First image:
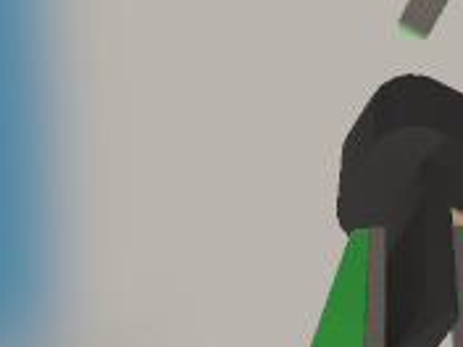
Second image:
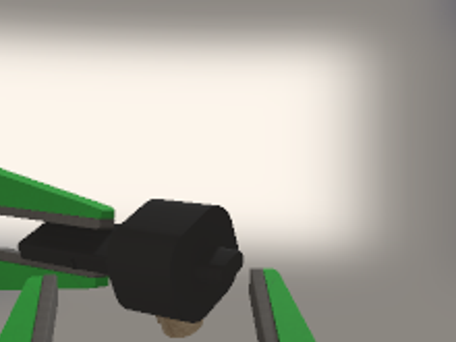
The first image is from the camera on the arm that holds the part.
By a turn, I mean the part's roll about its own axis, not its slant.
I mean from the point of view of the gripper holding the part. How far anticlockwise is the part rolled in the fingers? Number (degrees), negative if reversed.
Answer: -31

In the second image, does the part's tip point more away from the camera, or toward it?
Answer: Toward

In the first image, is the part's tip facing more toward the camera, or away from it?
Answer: Away
